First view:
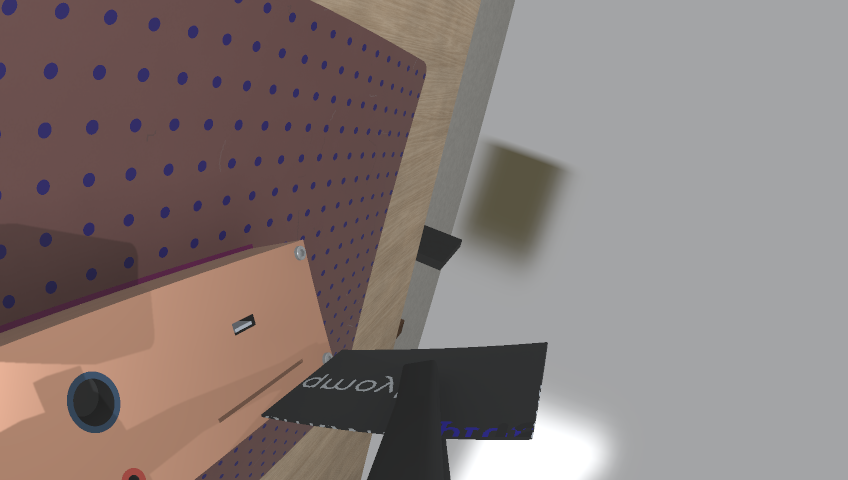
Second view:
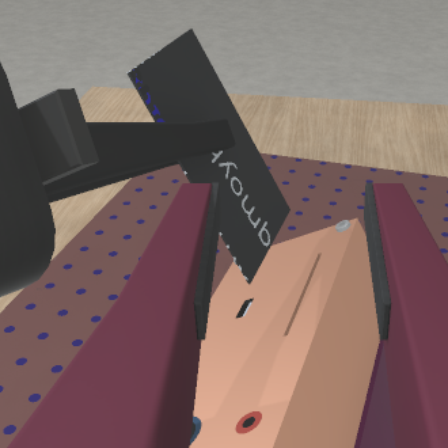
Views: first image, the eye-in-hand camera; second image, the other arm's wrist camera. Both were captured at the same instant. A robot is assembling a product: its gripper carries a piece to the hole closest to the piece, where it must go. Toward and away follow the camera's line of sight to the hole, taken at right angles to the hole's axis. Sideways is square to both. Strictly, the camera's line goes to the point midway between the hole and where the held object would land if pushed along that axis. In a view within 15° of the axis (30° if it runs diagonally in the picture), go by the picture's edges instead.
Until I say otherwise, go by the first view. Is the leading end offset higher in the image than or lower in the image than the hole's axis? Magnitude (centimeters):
0.5 cm higher
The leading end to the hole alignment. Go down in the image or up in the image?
down
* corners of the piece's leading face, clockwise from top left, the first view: x=263, y=412, x=339, y=351, x=340, y=352, x=263, y=414
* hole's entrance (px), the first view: x=264, y=387
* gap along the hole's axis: 2.2 cm
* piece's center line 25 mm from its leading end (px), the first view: x=361, y=383
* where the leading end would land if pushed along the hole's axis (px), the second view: x=296, y=289
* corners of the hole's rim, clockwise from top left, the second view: x=318, y=254, x=321, y=253, x=287, y=334, x=283, y=335
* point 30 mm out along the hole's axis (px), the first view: x=322, y=394
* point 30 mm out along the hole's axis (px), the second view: x=268, y=227
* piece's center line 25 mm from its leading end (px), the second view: x=241, y=190
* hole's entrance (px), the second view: x=304, y=290
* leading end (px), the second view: x=271, y=244
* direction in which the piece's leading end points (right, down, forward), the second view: [0.45, 0.86, 0.23]
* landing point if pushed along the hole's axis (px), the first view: x=265, y=375
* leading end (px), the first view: x=306, y=379
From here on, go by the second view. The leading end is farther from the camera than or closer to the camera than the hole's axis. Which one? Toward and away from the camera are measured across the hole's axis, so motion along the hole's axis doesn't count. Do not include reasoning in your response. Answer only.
farther
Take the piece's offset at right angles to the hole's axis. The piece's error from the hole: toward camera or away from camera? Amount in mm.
Away from camera, 4 mm.
